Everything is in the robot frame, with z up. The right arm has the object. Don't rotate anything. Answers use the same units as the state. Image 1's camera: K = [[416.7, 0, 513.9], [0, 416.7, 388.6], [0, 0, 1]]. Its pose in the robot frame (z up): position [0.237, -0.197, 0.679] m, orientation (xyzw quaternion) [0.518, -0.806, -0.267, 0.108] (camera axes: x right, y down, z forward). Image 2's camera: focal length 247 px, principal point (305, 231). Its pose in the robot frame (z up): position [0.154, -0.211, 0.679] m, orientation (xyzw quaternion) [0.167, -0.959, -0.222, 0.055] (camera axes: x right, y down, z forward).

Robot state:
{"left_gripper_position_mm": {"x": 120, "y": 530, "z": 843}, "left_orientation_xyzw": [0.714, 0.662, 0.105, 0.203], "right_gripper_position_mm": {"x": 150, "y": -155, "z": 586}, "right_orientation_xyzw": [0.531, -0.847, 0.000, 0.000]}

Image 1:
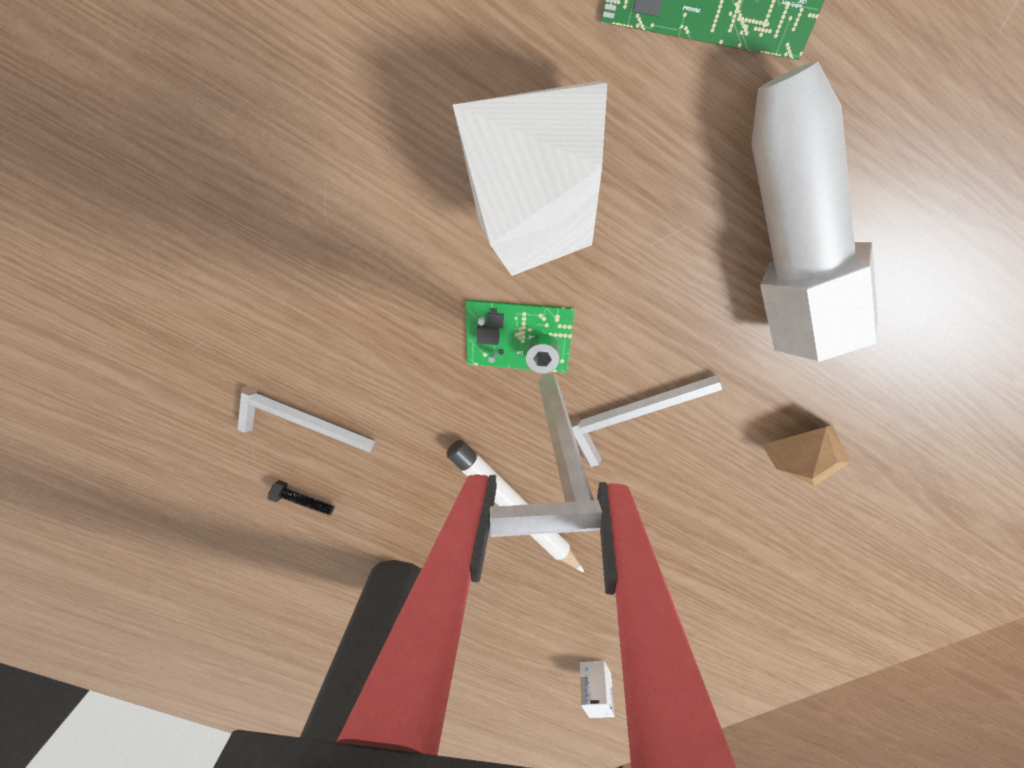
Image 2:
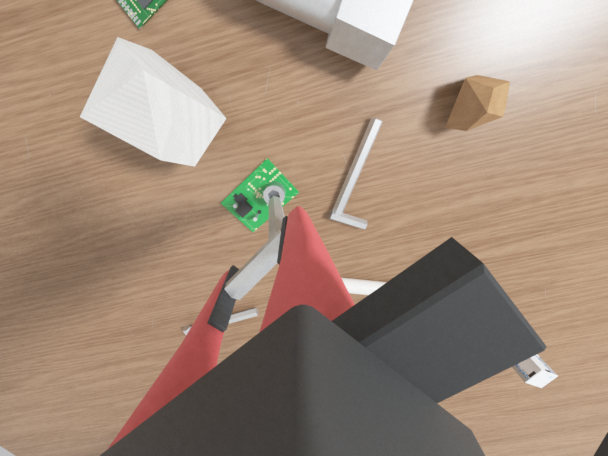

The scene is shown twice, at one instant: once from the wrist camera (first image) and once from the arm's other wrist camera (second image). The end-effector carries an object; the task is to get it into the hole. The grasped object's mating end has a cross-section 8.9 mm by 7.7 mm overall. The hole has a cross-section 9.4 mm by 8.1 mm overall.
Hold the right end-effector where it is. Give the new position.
{"x": 150, "y": -155, "z": 586}
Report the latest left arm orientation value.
[0.714, 0.662, 0.105, 0.203]
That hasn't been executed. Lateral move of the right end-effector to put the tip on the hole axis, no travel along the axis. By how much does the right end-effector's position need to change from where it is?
{"x": 2, "y": 3, "z": 0}
